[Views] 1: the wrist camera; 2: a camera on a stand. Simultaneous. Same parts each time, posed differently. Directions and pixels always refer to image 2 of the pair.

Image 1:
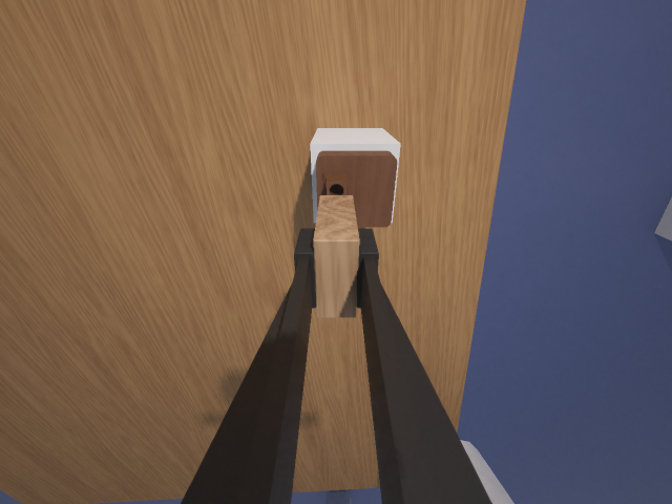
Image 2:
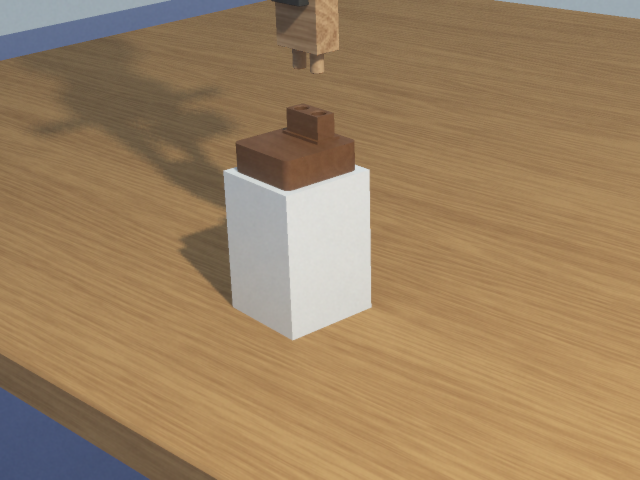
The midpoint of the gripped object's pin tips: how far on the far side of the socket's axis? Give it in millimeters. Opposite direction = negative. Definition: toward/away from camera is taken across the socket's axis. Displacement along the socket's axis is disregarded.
0
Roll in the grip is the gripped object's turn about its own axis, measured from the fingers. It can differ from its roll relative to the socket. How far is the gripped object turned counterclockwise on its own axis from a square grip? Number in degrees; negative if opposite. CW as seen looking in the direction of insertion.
0
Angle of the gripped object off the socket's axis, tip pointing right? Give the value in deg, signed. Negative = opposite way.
0
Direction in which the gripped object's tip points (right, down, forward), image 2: [0.03, 0.92, 0.39]

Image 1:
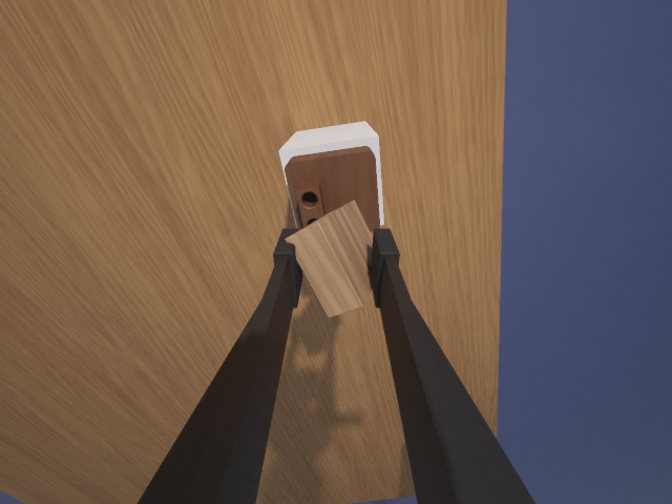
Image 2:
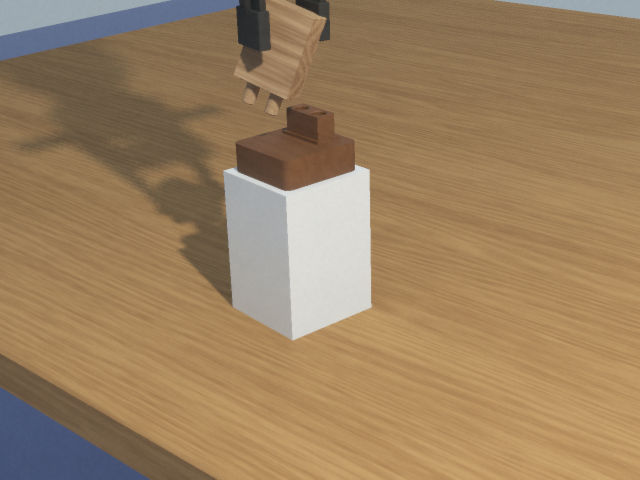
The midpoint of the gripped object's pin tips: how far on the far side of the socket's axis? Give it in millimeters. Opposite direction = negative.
-7
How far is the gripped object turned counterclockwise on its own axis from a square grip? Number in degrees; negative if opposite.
29
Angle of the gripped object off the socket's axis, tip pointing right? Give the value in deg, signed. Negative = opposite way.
-21
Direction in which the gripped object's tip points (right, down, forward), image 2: [-0.33, 0.88, 0.34]

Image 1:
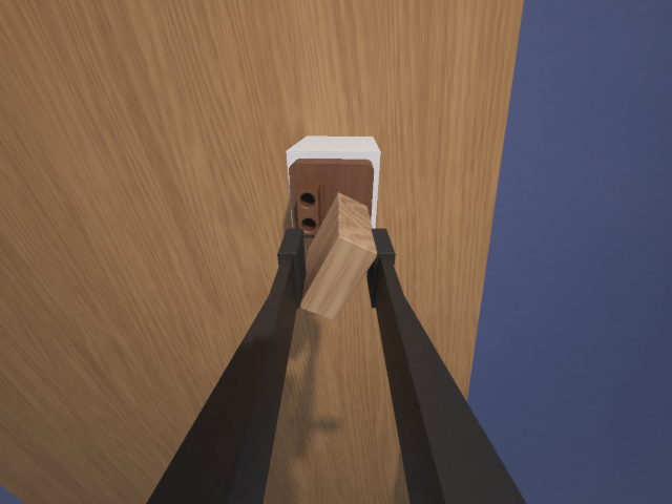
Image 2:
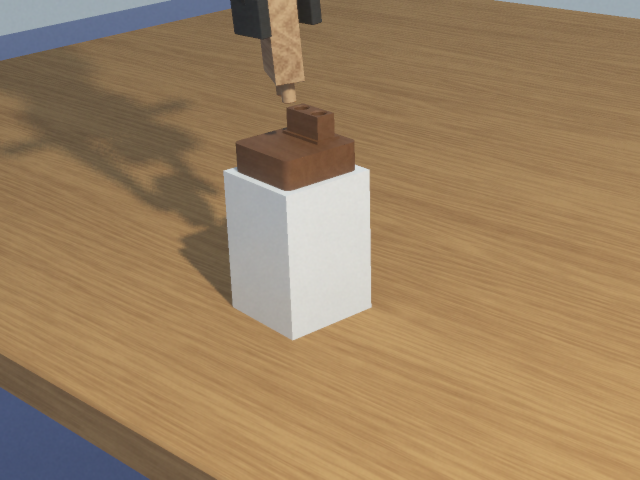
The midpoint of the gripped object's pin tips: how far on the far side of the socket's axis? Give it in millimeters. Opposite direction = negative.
-13
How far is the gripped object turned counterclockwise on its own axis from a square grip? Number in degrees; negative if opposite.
-27
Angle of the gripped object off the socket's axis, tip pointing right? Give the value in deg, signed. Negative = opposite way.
4
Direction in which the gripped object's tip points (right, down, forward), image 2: [0.10, 0.91, 0.40]

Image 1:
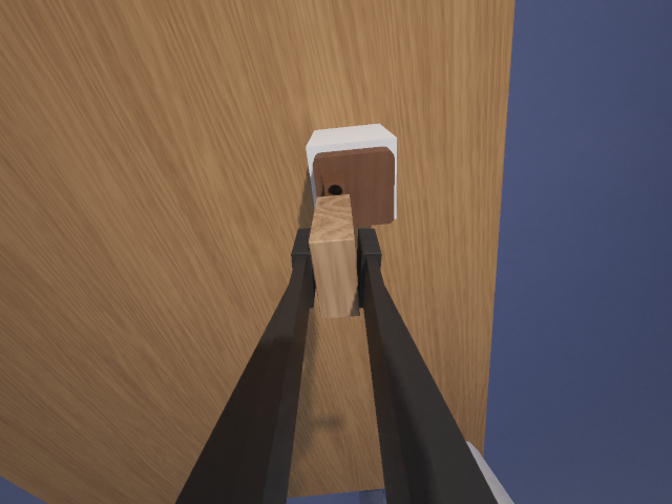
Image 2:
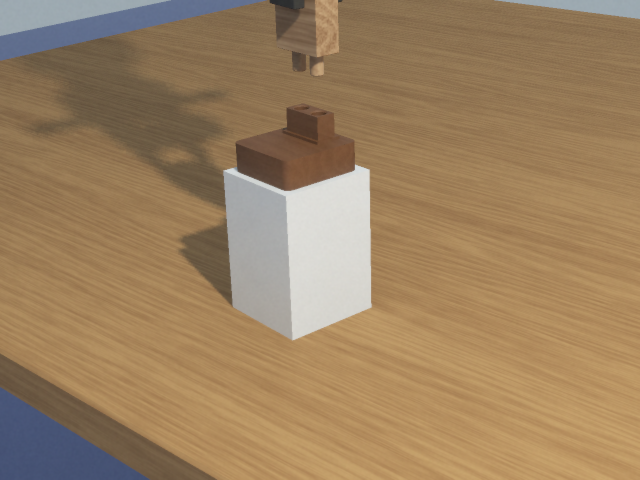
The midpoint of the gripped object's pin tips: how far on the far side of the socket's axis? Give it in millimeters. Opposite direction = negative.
0
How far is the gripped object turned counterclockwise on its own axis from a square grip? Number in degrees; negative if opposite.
6
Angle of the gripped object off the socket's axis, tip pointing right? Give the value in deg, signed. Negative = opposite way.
0
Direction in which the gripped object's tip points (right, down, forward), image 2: [0.03, 0.92, 0.39]
